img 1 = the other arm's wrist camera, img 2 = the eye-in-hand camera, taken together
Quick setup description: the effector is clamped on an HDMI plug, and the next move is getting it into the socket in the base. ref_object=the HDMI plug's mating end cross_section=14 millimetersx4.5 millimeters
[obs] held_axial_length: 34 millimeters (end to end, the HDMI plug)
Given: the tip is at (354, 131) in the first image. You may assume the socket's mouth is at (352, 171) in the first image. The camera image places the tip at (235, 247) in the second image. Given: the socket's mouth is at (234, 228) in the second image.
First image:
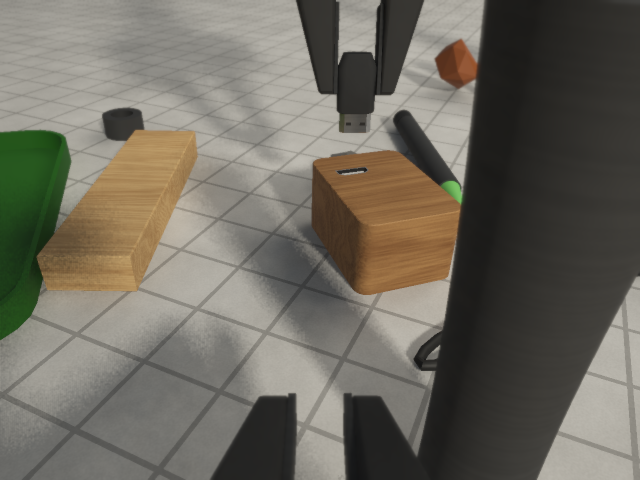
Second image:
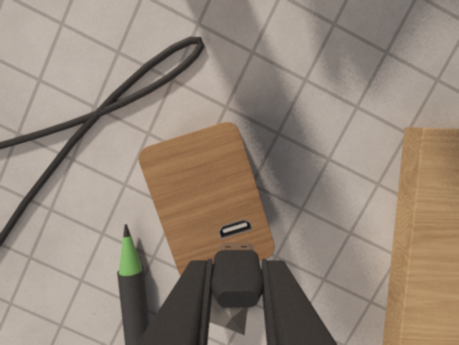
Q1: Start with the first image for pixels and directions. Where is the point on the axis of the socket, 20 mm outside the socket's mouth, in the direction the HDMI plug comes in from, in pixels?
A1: (355, 130)

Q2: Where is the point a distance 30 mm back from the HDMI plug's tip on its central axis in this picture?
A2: (357, 62)

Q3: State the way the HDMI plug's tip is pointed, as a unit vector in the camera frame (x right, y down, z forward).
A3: [-0.01, 0.87, 0.49]

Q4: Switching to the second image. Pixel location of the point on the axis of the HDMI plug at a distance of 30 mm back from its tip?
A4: (237, 291)

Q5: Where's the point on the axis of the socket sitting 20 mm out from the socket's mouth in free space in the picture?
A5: (234, 245)

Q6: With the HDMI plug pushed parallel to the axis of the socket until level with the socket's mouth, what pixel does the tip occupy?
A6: (235, 230)

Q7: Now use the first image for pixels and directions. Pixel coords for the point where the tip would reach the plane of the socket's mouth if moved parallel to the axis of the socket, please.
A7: (351, 170)

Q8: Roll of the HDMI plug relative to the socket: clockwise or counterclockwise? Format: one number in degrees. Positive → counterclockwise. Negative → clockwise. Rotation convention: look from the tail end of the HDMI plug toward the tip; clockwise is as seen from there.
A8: -17

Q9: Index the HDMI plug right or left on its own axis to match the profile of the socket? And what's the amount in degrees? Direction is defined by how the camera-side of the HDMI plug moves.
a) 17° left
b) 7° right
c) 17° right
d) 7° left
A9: c

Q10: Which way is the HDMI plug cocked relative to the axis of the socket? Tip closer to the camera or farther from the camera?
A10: Closer

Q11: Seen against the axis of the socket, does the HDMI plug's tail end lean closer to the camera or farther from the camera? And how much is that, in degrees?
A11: Farther, 3°

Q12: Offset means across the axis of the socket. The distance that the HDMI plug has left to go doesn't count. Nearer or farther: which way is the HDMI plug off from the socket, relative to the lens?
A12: Farther

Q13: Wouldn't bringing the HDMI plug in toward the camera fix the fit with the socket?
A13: Yes
